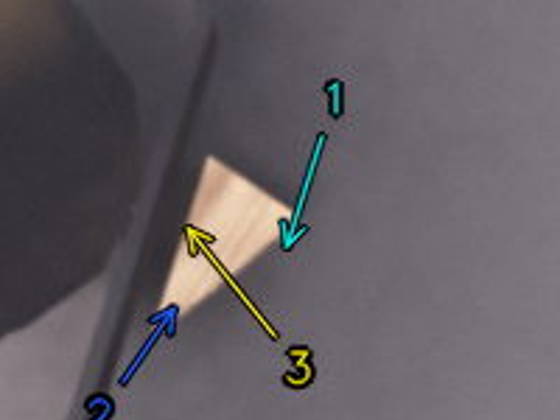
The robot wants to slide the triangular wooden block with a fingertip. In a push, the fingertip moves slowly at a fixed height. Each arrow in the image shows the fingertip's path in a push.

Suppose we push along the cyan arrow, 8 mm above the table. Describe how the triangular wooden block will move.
It slides, and turns clockwise by about 45° (seen from above).

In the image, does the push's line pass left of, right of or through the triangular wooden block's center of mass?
Right of it
